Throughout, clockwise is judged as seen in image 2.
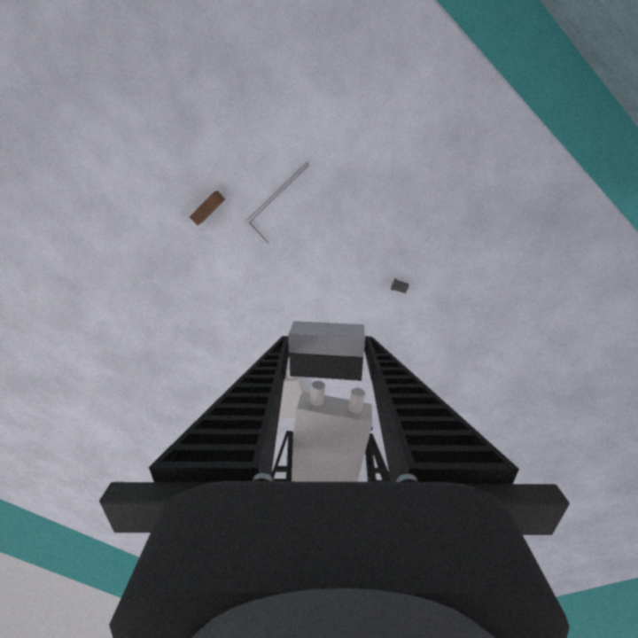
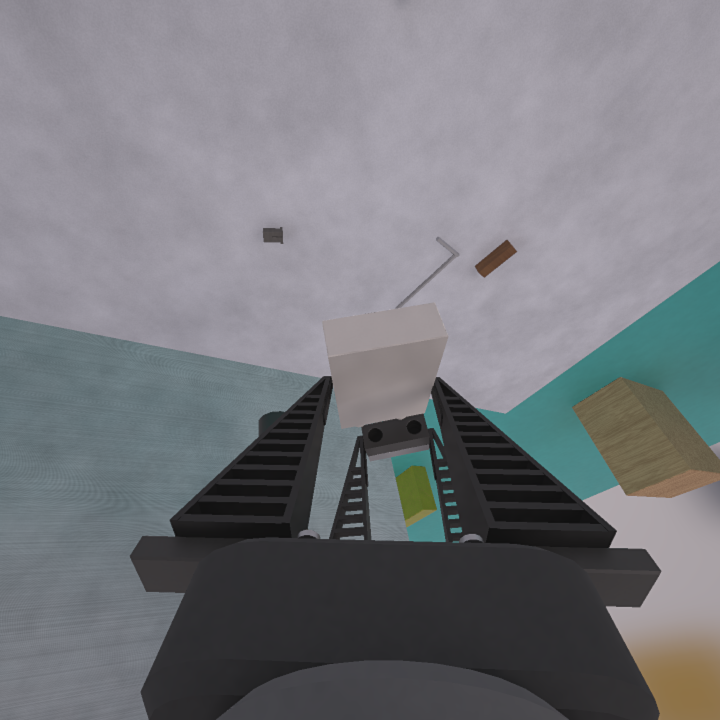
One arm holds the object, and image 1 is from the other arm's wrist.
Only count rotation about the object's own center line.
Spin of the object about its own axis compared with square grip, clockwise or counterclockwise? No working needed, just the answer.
Counterclockwise
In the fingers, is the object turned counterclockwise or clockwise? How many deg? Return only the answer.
Counterclockwise, 12 degrees
